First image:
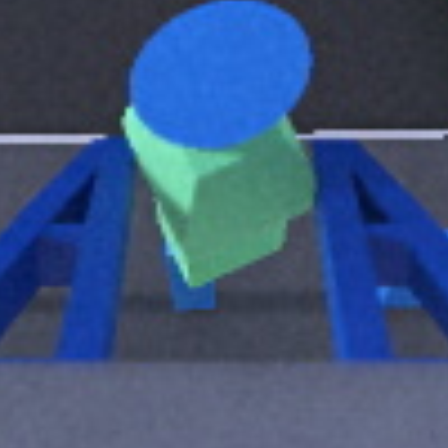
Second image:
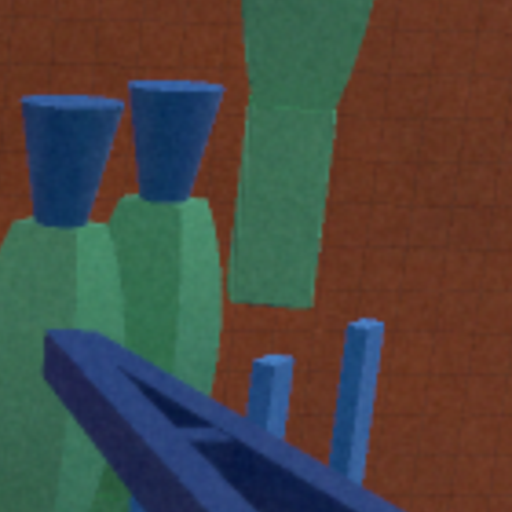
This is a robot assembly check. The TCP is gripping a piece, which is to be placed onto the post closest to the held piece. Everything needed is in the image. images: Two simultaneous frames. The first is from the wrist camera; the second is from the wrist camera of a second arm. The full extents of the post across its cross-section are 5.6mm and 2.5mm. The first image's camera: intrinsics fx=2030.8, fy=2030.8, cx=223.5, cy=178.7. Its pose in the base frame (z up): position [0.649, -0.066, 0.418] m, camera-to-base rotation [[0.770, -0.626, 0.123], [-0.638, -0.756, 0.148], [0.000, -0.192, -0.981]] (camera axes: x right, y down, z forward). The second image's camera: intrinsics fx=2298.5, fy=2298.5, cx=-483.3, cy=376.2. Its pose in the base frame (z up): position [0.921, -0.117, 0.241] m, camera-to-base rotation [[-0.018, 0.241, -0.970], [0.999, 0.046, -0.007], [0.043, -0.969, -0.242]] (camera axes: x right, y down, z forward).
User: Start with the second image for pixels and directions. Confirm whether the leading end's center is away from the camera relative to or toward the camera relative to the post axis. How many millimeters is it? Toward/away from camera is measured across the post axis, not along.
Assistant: toward, 4 mm
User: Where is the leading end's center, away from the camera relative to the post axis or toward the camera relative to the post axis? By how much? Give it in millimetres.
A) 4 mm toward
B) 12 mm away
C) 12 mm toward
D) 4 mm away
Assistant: A
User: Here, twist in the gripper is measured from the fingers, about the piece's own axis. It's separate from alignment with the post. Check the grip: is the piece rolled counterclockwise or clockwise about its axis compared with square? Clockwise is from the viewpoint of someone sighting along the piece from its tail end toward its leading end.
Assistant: counterclockwise
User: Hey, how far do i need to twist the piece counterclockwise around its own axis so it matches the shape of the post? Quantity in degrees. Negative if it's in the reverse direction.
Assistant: -24.1
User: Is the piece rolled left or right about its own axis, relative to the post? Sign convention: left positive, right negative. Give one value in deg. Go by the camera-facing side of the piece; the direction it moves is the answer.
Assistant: -24.1
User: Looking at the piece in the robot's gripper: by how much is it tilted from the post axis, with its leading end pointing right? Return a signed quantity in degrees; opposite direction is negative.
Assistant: 0.0
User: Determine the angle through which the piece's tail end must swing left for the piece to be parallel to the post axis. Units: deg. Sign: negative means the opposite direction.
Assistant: 0.0
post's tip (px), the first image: (189, 245)
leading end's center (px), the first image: (221, 234)
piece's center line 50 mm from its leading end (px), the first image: (220, 141)
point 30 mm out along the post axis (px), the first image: (184, 198)
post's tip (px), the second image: (273, 359)
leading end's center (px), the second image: (267, 296)
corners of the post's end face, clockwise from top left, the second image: (252, 361), (272, 353), (294, 357), (274, 365)
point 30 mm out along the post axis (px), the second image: (307, 92)
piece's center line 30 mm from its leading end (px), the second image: (302, 22)
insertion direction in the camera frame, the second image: [-0.04, 0.97, 0.24]
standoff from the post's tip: 8 mm
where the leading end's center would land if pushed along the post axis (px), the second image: (259, 364)
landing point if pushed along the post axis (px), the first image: (221, 245)
